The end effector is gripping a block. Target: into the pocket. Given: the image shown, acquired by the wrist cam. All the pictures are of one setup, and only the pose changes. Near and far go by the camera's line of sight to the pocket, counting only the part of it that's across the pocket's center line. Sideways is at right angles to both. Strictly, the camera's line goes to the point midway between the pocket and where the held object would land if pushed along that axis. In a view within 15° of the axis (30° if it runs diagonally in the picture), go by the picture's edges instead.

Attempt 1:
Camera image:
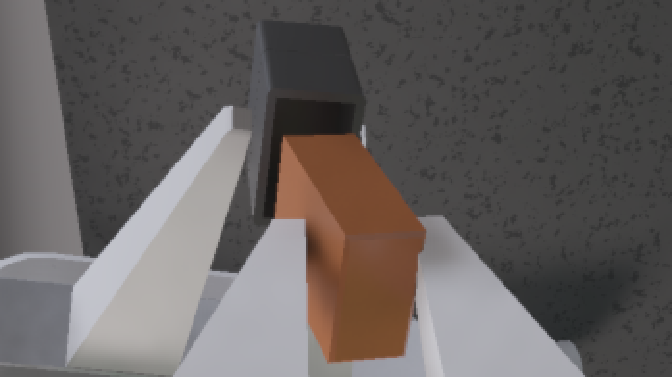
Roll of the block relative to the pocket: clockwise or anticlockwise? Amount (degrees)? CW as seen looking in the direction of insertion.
1 degree anticlockwise

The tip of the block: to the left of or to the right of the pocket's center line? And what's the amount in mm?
0 mm

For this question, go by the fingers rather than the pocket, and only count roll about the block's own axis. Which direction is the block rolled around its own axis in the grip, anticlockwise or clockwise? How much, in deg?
7 degrees clockwise

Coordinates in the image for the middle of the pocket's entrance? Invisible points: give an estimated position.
(308, 162)

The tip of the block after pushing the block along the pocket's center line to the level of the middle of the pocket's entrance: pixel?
(308, 174)

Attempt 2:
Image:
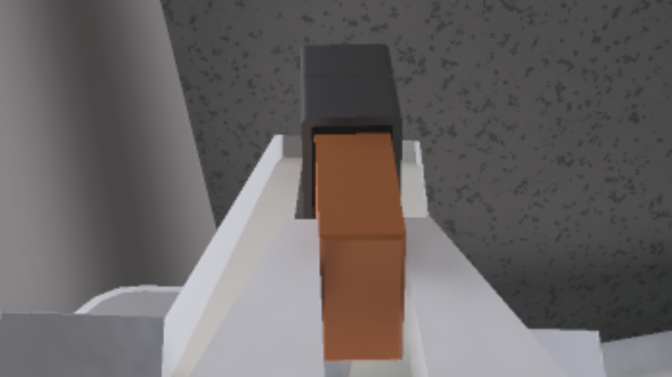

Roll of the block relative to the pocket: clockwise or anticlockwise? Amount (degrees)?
0 degrees

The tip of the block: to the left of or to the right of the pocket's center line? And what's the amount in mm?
0 mm

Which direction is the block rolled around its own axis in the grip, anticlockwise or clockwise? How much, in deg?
0 degrees

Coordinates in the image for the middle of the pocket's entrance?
(351, 187)

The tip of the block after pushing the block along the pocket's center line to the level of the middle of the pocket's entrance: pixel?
(351, 187)

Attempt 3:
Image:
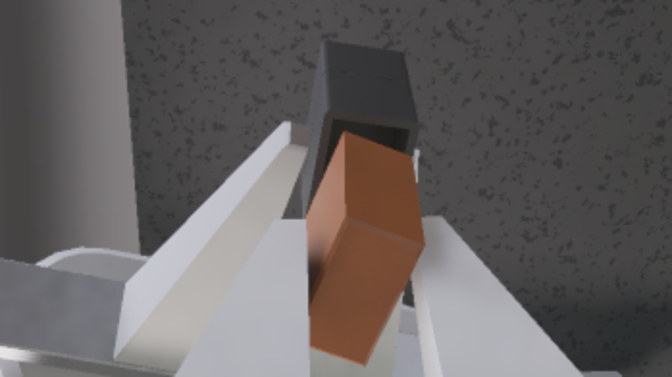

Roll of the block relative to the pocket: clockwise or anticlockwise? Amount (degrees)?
13 degrees clockwise

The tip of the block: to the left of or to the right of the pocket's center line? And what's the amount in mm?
1 mm left

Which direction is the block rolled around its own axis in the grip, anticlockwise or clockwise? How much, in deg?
23 degrees clockwise

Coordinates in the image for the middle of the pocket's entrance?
(359, 182)

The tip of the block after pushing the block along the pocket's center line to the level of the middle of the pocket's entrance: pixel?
(350, 171)

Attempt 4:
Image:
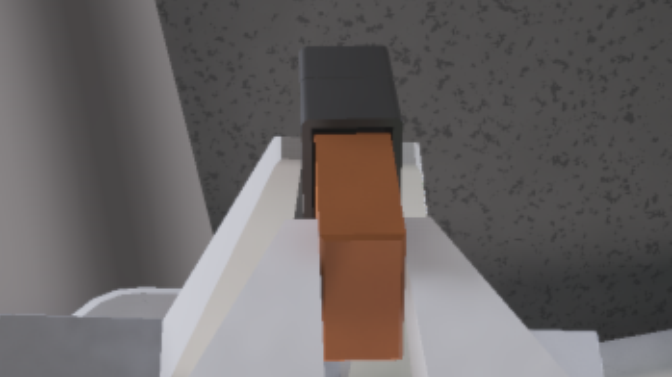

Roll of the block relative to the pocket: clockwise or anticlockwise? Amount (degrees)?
0 degrees

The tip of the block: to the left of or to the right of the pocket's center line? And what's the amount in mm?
0 mm

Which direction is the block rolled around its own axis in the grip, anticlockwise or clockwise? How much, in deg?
0 degrees

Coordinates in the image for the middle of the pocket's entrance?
(352, 189)

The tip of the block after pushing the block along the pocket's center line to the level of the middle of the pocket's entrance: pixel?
(352, 189)

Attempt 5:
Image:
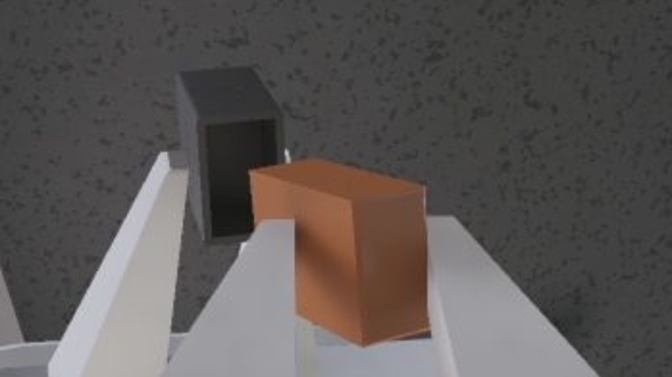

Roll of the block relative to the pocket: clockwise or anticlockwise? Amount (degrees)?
0 degrees

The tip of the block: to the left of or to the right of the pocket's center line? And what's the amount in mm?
2 mm right

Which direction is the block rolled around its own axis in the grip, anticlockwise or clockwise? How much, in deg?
4 degrees anticlockwise

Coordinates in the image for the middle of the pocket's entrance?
(243, 179)

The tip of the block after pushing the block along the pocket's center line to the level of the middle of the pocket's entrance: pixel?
(253, 165)

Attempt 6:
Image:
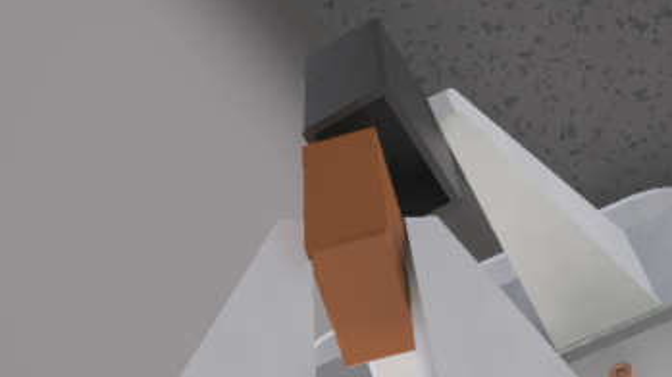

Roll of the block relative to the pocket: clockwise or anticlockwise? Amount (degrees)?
15 degrees clockwise

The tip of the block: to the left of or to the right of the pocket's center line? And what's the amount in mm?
4 mm left

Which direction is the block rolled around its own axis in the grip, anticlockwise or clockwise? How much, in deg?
16 degrees anticlockwise

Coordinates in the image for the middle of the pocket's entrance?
(383, 168)

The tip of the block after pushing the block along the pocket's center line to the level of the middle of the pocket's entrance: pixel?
(355, 187)

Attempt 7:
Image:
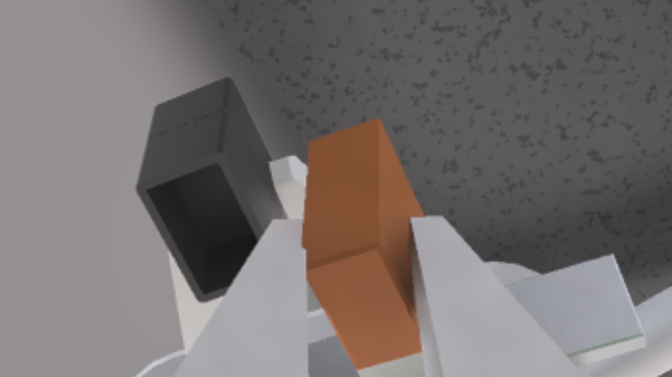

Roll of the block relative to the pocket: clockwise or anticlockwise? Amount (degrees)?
0 degrees

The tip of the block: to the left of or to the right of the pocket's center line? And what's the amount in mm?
23 mm right

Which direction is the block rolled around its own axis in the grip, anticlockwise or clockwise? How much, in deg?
22 degrees anticlockwise

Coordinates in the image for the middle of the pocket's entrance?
(210, 230)

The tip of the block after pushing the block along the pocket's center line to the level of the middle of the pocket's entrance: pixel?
(368, 174)

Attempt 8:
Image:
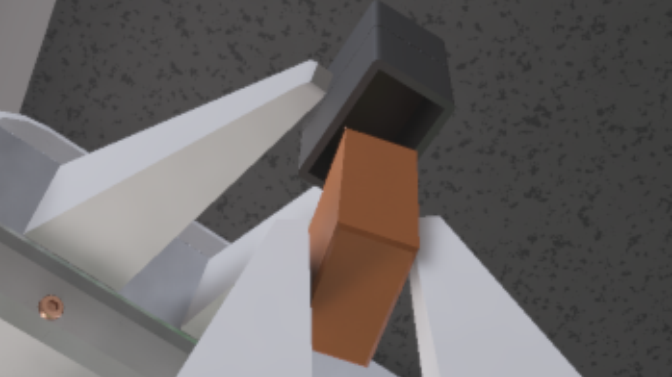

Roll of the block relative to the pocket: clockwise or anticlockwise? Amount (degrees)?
13 degrees anticlockwise

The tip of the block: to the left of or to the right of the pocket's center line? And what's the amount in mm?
2 mm left

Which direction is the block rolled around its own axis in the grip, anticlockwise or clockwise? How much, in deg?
19 degrees clockwise

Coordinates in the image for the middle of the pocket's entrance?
(375, 141)

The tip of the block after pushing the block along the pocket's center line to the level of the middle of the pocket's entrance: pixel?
(359, 166)
